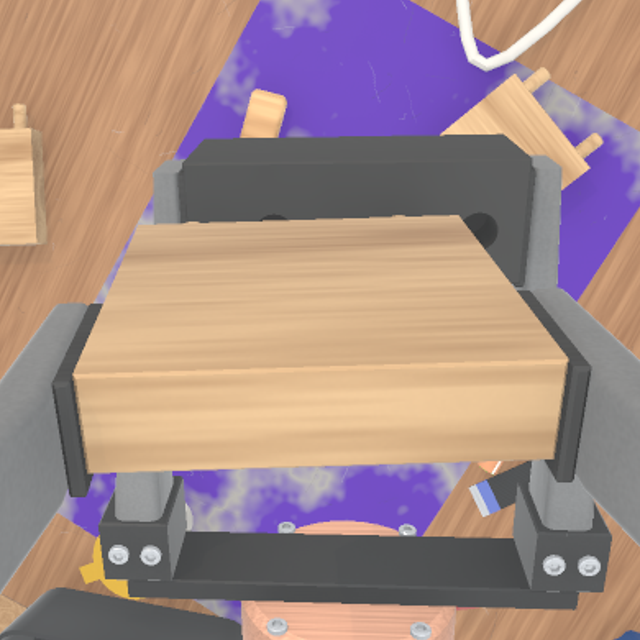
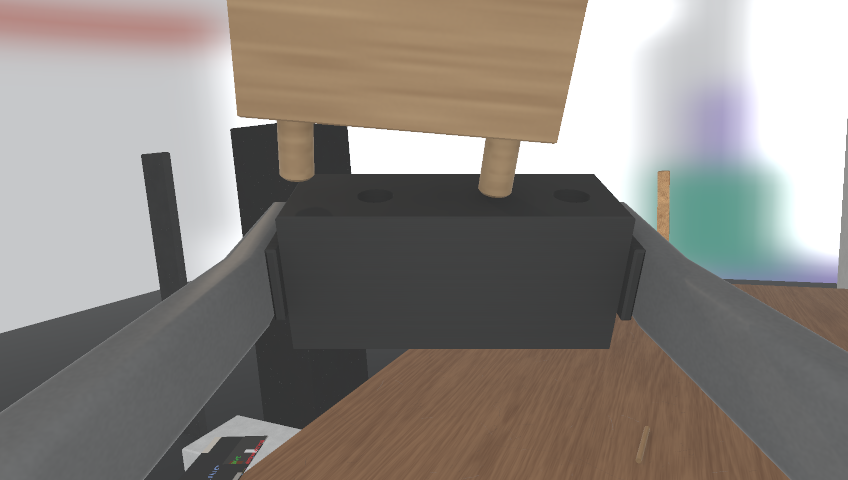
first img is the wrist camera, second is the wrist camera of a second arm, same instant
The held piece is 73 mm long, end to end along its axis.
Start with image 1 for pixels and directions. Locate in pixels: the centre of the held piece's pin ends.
[295, 234]

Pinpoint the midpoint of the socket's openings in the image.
[375, 232]

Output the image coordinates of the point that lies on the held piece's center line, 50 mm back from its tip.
[309, 339]

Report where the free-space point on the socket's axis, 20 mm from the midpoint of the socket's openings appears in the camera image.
[380, 261]

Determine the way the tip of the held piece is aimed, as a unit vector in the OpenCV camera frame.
[-0.01, -0.44, 0.90]

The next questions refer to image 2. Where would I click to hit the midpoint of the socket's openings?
[473, 195]

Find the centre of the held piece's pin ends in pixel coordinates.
[396, 184]

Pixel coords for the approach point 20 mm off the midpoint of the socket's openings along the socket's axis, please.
[478, 96]

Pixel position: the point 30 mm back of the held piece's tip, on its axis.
[406, 27]

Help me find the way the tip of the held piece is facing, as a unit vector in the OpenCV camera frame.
[-0.09, 0.87, 0.48]

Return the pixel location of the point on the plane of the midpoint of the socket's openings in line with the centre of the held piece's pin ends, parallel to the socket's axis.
[396, 195]

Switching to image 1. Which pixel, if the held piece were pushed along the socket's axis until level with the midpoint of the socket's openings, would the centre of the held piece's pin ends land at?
[296, 231]

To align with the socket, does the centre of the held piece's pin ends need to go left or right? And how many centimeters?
right, 1.58 cm

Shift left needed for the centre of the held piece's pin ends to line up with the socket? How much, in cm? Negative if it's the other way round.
-1.58

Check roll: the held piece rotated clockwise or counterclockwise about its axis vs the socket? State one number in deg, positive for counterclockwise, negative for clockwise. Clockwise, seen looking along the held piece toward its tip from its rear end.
0

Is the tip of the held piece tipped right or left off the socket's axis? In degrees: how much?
left, 5°

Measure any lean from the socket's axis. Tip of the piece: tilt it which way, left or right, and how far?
5° to the right

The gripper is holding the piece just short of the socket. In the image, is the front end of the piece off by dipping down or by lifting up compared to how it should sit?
up

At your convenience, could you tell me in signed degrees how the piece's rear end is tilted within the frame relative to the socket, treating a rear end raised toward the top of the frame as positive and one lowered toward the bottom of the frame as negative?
-2°

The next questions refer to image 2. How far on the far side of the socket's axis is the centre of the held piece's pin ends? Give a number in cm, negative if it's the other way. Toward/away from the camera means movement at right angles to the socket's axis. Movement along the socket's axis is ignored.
0.00

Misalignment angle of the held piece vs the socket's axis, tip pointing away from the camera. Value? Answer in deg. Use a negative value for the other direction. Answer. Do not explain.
2

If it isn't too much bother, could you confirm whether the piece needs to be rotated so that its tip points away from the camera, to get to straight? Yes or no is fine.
No
